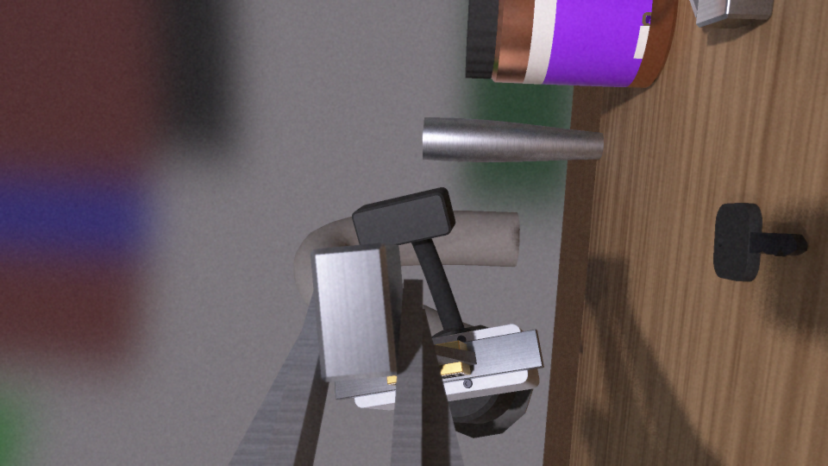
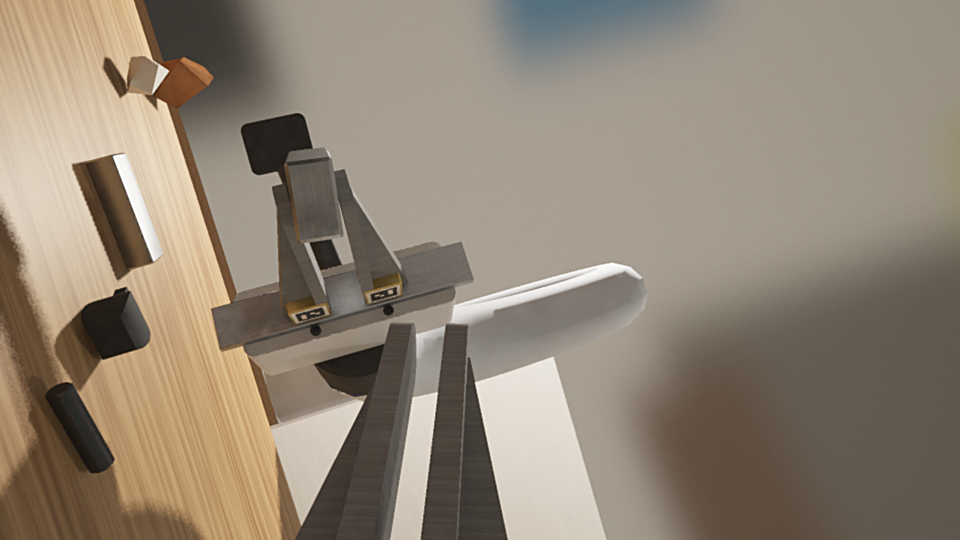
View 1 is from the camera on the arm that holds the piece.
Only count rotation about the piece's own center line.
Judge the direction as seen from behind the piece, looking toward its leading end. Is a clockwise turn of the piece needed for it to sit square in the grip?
yes
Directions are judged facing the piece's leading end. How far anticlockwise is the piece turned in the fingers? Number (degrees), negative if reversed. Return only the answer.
-6
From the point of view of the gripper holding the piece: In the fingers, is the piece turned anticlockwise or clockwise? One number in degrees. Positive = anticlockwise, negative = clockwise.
+6
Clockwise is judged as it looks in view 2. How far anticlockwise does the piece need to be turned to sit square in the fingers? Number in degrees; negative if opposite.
+6
